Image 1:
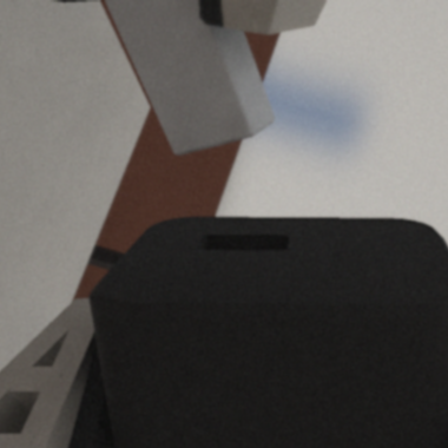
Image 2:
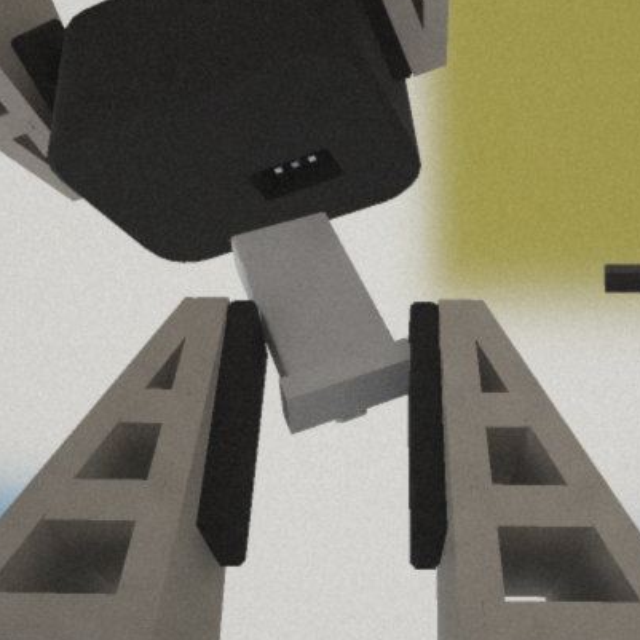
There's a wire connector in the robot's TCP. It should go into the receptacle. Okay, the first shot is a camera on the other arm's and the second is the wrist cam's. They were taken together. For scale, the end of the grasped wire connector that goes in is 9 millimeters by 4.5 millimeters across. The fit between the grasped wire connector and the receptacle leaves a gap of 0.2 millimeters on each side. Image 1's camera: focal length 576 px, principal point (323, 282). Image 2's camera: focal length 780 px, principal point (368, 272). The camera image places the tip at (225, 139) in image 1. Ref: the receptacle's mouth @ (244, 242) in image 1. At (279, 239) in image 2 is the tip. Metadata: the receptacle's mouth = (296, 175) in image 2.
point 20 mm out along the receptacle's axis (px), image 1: (233, 38)
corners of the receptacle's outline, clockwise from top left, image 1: (204, 234), (289, 234), (287, 250), (194, 250)
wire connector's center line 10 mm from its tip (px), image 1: (177, 23)
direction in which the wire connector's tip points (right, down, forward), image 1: [0.32, 0.85, 0.42]
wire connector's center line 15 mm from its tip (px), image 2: (337, 362)
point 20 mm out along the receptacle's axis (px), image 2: (308, 343)
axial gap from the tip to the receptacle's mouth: 12 mm
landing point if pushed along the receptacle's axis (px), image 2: (274, 143)
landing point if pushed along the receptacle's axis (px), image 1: (233, 261)
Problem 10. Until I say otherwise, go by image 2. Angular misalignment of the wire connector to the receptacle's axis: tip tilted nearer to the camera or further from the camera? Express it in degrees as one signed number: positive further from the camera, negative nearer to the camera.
11
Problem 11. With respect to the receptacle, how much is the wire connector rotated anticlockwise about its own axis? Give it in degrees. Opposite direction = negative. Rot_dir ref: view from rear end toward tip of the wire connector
-25
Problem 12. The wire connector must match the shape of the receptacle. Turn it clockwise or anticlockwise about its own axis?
anticlockwise
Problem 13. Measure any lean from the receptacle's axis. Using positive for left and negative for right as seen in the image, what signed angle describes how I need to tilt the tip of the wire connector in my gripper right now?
-16°
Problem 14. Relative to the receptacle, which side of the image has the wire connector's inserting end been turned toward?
Left
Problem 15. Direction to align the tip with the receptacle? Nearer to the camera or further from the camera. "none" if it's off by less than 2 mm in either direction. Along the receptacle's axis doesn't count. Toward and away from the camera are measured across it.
further
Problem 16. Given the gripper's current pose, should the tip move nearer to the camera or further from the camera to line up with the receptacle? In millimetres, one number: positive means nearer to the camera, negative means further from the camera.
-5
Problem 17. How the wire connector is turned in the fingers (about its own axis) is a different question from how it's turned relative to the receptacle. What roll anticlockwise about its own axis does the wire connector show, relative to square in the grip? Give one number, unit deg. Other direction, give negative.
-1
